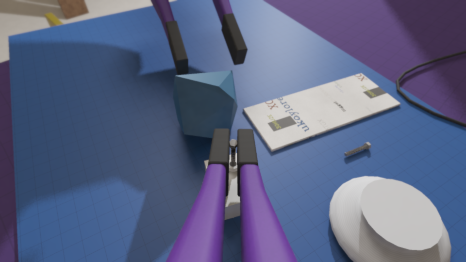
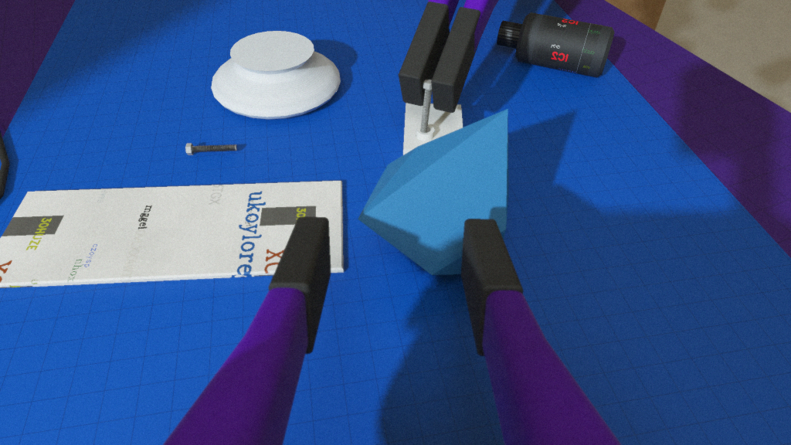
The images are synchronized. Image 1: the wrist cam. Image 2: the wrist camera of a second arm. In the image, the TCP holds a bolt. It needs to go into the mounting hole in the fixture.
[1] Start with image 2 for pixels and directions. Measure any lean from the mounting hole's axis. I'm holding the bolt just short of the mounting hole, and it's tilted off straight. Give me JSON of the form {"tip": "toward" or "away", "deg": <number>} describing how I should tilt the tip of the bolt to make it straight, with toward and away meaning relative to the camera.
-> {"tip": "away", "deg": 10.0}
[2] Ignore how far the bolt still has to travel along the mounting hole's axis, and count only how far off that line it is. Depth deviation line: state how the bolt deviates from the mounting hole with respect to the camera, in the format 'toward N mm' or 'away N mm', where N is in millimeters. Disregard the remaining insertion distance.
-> toward 2.4 mm
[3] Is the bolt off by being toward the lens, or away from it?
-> Toward the lens, 2.4 mm.
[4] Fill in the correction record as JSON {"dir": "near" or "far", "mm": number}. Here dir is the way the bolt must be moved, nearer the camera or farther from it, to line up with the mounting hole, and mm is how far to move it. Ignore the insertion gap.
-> {"dir": "far", "mm": 2.4}
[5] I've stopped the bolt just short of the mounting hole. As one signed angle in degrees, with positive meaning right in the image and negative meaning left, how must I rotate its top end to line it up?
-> -2.8°
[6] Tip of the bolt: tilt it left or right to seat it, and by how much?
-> Right by 2.8°
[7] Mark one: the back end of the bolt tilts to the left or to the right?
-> right
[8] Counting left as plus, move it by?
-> -0.8 mm
